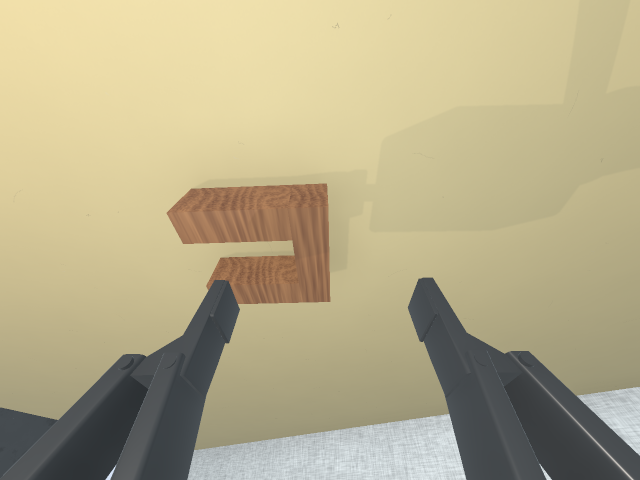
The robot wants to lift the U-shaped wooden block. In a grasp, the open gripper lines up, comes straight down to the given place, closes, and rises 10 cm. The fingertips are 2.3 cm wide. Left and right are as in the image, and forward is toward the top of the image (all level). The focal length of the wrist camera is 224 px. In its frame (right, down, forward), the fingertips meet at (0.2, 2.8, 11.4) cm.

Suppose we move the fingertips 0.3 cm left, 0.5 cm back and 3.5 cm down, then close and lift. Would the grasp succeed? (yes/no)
yes

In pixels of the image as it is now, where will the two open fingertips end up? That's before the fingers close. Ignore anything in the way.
(248, 255) and (388, 253)

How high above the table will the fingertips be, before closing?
2.2 cm
